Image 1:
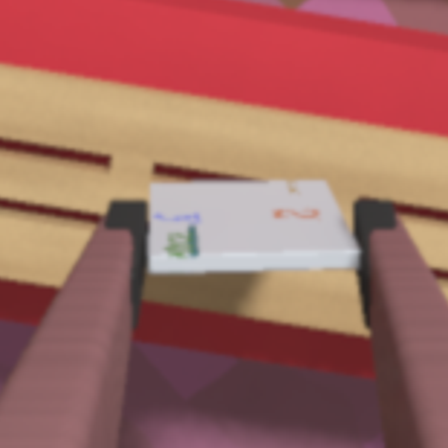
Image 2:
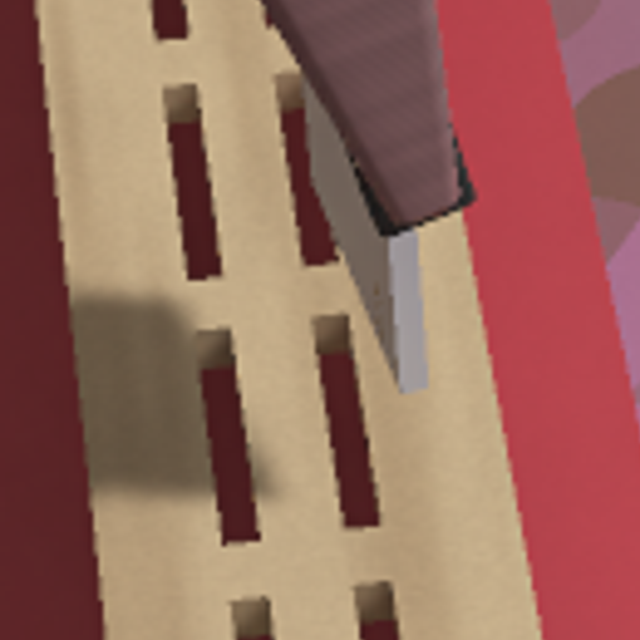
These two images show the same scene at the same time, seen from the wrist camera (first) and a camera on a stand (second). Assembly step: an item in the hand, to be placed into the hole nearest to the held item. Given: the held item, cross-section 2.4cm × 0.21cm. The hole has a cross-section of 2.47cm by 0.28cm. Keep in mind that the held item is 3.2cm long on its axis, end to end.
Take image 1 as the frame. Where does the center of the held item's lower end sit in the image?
(238, 188)

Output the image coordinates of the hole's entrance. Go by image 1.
(234, 184)

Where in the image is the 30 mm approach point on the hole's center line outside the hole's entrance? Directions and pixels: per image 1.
(232, 246)

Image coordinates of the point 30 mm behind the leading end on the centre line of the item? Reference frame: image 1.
(254, 257)

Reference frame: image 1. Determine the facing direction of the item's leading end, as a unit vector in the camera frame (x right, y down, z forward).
[-0.09, -0.10, 0.99]

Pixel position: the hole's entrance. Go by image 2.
(345, 419)

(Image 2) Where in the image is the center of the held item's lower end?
(369, 284)

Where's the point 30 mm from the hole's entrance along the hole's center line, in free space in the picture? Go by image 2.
(311, 95)

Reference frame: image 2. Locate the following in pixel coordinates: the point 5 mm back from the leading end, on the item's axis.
(365, 233)

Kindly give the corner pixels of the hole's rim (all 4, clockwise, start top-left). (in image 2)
(310, 317), (347, 312), (382, 525), (343, 530)

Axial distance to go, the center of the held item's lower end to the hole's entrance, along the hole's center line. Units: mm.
12 mm

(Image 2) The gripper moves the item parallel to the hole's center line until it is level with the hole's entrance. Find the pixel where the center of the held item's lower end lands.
(382, 415)

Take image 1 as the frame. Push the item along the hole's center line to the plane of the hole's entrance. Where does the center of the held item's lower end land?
(238, 166)

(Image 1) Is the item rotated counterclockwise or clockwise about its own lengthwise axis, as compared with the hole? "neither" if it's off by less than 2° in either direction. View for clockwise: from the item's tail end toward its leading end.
Counterclockwise

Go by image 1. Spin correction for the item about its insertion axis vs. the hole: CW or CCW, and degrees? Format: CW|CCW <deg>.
CW 9

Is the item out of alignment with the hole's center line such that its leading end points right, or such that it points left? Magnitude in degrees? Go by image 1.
Left, 4°

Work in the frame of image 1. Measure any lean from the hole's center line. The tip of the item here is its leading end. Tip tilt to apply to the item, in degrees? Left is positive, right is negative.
-4°

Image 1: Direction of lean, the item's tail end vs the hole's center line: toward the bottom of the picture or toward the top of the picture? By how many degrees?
0°

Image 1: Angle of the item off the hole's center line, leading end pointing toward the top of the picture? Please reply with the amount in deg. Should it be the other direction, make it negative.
0

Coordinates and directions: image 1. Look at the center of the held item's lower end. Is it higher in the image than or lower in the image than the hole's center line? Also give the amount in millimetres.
Higher, 3 mm

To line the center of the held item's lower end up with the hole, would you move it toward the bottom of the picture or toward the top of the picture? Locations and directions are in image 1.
Down
